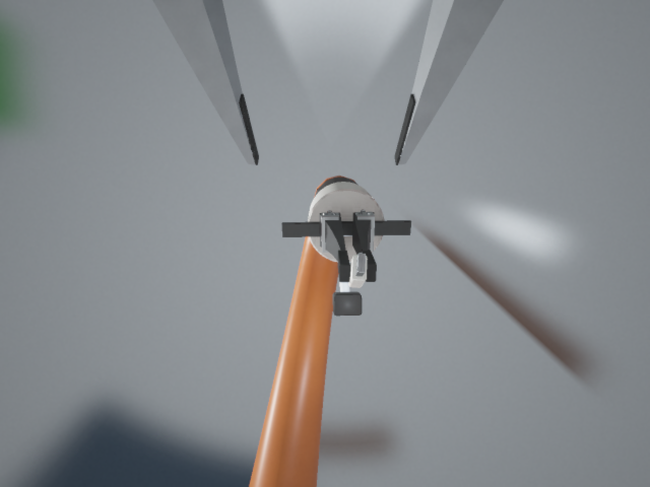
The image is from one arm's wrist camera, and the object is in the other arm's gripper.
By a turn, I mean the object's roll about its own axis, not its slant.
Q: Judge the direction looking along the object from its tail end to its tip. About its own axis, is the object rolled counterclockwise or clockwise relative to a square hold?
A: Counterclockwise
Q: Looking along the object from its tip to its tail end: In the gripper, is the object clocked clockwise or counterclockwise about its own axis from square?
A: Clockwise
